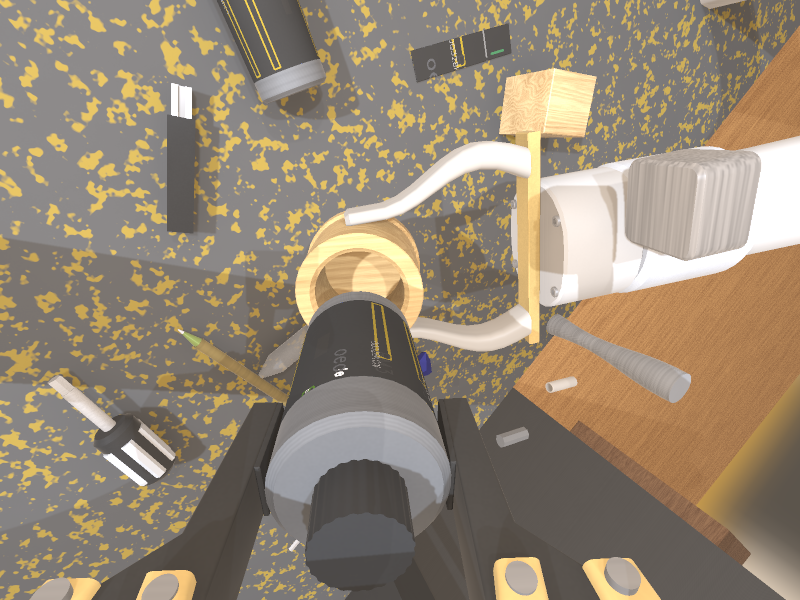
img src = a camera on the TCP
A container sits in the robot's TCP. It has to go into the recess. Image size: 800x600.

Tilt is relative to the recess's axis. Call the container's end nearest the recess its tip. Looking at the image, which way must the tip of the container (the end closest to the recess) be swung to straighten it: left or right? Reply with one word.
right

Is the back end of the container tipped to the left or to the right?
right

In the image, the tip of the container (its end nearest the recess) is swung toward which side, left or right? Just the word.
left

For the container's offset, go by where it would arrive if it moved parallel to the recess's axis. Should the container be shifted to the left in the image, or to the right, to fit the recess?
It should be shifted to the left.

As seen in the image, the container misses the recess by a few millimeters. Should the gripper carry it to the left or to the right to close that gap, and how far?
To the left, 1.7 mm

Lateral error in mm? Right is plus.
1.7 mm

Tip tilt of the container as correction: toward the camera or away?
As correction, the tip should be tilted 4° toward the camera.

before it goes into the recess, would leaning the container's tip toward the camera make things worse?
no

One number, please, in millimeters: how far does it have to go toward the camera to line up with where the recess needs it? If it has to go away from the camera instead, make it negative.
+3.7 mm
